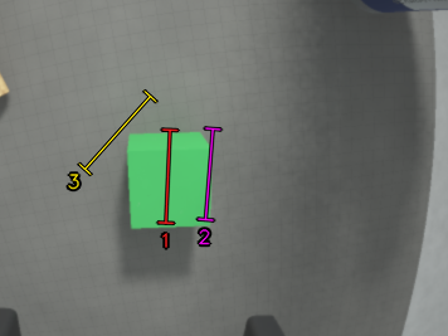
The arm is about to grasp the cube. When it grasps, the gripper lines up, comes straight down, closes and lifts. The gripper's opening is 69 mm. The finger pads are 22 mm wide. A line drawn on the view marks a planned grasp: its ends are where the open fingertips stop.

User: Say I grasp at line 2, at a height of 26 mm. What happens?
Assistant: It's held firmly, and lifts cleanly.
